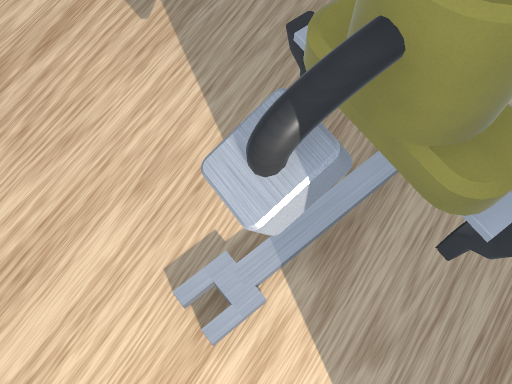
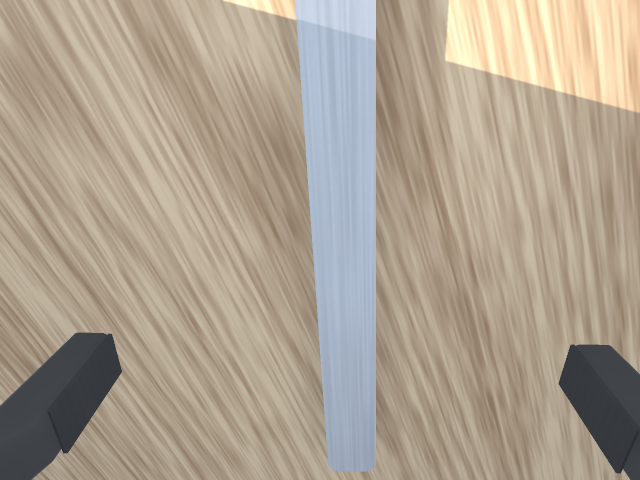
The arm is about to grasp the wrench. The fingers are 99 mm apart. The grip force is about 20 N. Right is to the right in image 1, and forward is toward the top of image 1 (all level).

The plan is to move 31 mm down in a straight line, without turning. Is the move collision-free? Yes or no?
No
